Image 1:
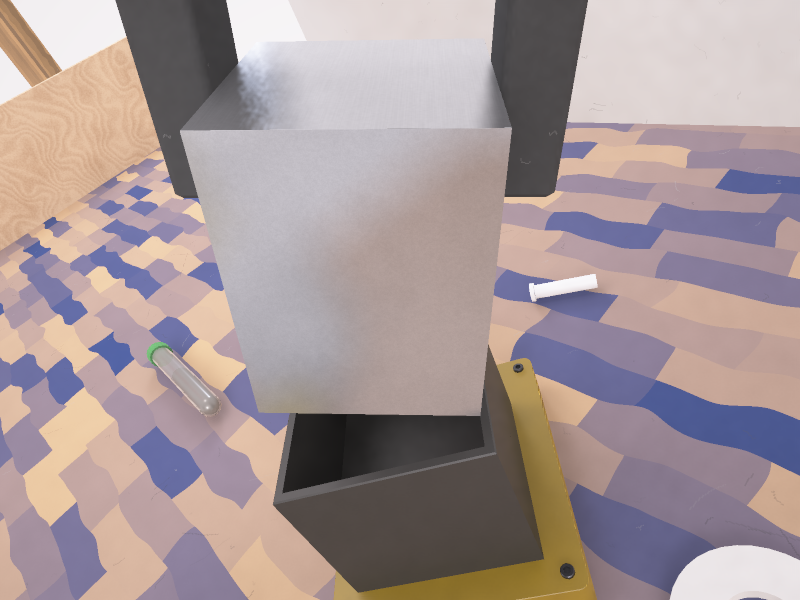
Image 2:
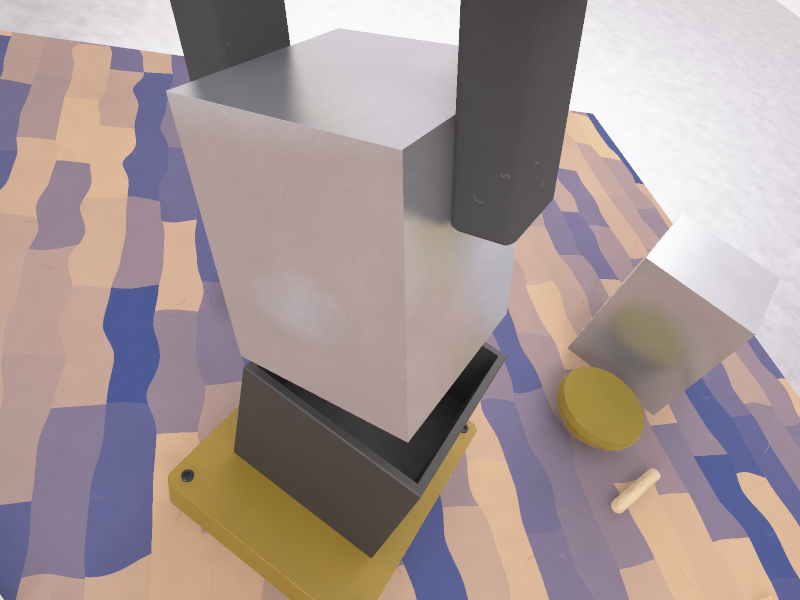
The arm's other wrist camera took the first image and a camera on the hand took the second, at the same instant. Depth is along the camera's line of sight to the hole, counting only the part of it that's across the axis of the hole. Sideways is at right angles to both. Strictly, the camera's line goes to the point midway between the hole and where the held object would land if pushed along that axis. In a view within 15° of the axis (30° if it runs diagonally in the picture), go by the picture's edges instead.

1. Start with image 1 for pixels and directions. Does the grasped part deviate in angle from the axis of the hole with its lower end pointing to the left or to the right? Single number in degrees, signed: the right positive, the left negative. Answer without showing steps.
-18
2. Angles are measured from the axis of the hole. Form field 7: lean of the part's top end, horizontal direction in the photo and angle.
Right, 18°
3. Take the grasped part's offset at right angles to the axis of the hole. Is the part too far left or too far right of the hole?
right
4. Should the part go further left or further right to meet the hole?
left
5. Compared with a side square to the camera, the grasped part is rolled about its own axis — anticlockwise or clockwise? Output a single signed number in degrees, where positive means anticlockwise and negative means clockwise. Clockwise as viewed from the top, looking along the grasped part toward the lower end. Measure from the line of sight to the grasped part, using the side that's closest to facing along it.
-6
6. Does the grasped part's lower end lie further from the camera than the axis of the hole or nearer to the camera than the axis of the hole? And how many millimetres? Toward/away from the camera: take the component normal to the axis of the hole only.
3 mm further
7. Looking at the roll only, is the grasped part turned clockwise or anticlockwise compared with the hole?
Clockwise
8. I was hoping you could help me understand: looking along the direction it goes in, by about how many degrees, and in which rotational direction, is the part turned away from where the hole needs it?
3° clockwise
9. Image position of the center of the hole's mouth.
[380, 389]
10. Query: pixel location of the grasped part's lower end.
[376, 338]
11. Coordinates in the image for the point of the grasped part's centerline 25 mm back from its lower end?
[371, 267]
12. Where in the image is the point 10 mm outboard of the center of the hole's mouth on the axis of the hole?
[367, 367]
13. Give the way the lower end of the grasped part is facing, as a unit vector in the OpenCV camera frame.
[0.02, 0.77, 0.63]
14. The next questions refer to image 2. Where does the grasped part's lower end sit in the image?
[378, 334]
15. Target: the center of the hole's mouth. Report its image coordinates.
[387, 360]
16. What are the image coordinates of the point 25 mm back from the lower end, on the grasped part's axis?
[374, 263]
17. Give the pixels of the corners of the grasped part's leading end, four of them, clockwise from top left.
[240, 355], [357, 259], [506, 313], [407, 442]
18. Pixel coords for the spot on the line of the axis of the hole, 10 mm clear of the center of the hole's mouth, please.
[395, 342]
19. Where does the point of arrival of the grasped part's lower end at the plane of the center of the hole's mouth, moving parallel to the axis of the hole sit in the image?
[366, 362]
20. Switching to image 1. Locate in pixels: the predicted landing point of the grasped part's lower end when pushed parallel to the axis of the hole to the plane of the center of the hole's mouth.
[395, 372]
